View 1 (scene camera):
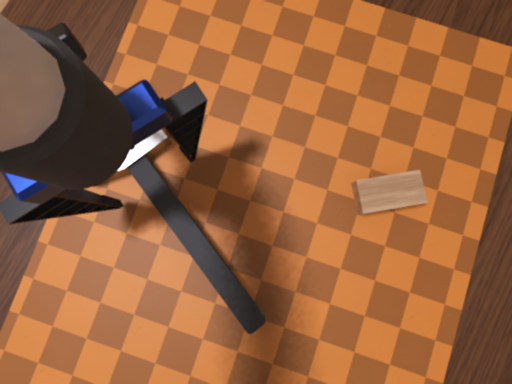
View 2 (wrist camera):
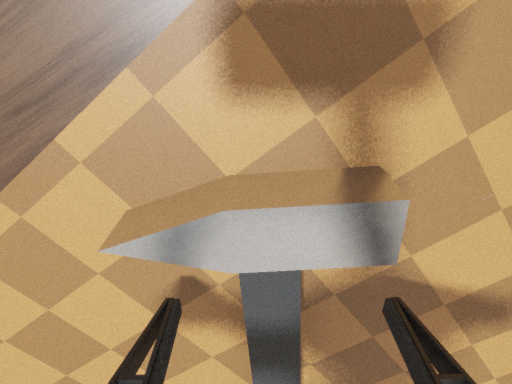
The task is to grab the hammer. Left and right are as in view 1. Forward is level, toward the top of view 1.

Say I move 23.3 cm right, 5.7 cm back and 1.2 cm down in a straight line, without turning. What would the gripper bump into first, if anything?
The hammer
